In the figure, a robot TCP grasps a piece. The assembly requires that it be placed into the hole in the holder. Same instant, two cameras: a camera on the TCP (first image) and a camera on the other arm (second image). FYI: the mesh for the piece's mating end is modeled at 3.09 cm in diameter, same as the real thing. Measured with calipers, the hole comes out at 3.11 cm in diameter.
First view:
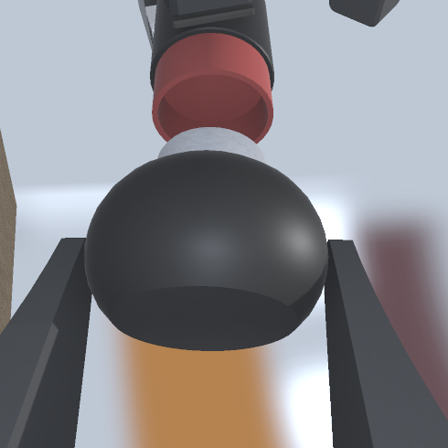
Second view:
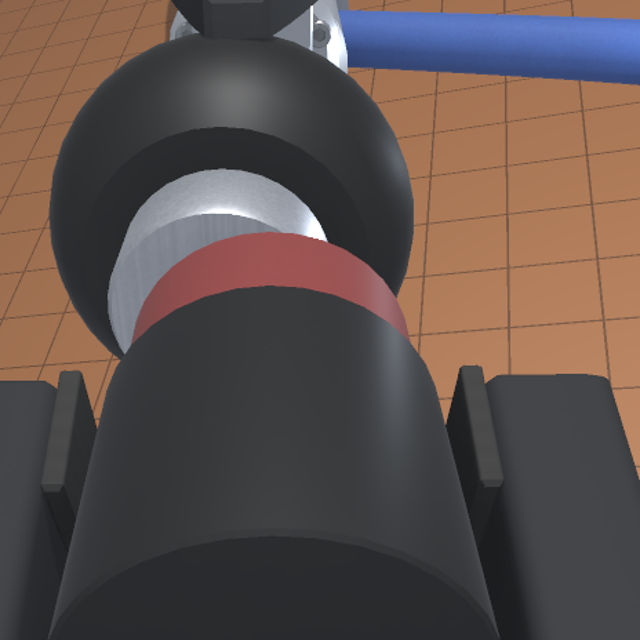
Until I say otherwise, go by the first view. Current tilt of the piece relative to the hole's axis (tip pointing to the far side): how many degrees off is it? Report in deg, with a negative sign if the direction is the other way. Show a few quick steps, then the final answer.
If it were straight, the piece would be seen about 51° from end-on
It's seen about 50° from end-on
Its rear end leans 51 - 50 = 1° to the near side, so its tip points to the far side
=> 1
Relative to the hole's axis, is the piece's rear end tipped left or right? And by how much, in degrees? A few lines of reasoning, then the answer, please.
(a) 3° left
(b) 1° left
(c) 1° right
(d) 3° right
Tip at [212, 164]
30 mm back along its center line: [208, 258]
If it were straight, that would be at [214, 259]
The difference has a component of 5.7 px left
At about 4.06 px/mm, that's 5.7 / 4.06 = 1.4 mm
Its rear end leans asin(1.4 / 30) = 3° that way, so its tip points right
=> a
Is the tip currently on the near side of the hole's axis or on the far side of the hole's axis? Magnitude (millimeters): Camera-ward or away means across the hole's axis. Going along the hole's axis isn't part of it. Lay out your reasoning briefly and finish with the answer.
The first view: tip at [212, 164], hole at [213, 118]
The second view: tip at [220, 318], hole at [270, 360]
Let g be the gap along the axis, d the offset away from the first view's camera, and s the offset to the right in the first view
s ≈ -0.3 mm
In the first view it looks 12.6 mm out along the axis: 0.71 g + 0.7 d = 12.6
In the second view it looks -6.6 mm across the axis (right is positive): -1.0 d - 0.04 s = -6.6
Solving: g = 11.2 mm, d = 6.6 mm
=> Far side, 6.6 mm
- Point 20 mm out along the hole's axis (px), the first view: [214, 174]
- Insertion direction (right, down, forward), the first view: [-0.04, -0.85, 0.52]
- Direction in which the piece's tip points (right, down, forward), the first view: [0.01, -0.84, 0.54]
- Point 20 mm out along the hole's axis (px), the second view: [269, 281]
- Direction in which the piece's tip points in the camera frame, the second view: [-0.02, 0.61, -0.79]
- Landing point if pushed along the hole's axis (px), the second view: [217, 365]
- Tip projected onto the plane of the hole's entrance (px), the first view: [212, 134]
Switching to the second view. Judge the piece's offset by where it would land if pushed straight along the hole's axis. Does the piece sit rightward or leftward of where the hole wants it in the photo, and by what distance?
Leftward, 6.6 mm
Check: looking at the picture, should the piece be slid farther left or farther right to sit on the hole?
Farther right
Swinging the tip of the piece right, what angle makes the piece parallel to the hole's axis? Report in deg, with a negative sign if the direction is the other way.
1
